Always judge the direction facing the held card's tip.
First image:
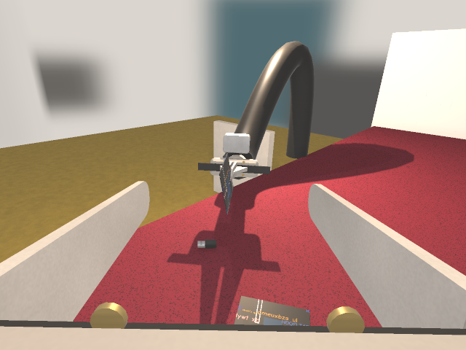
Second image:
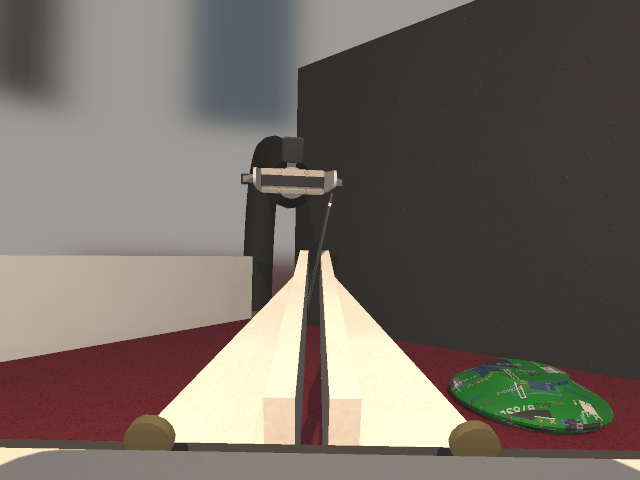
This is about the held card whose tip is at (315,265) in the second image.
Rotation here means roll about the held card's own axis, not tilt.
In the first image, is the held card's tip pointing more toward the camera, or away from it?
Toward

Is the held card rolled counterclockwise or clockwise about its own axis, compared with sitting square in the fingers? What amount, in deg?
11° counterclockwise
